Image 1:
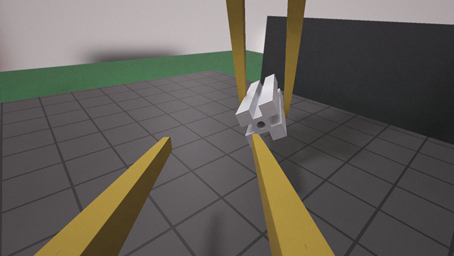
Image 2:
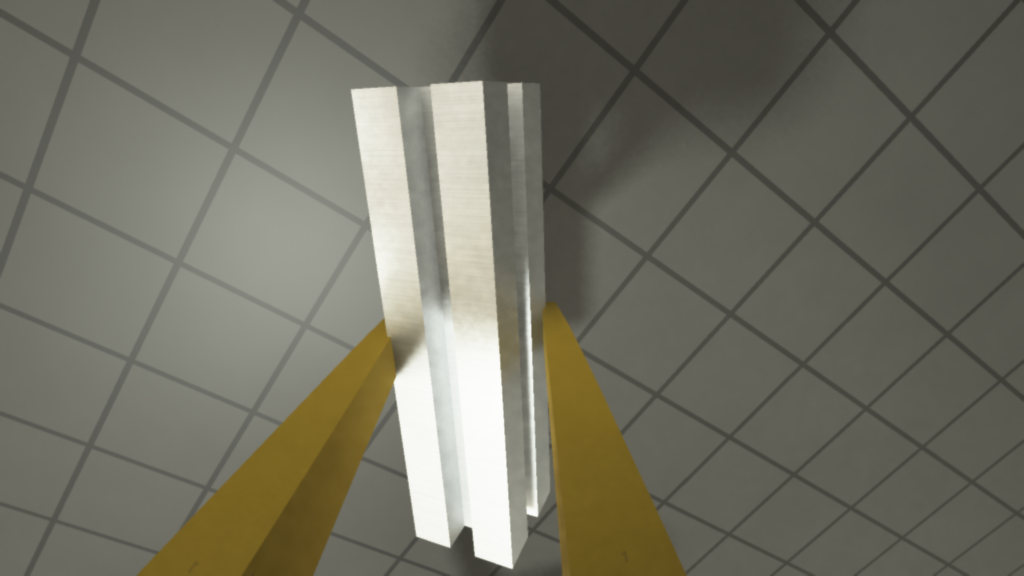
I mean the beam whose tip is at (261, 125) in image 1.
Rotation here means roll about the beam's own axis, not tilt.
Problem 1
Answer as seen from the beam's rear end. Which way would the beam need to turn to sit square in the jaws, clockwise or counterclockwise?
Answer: counterclockwise
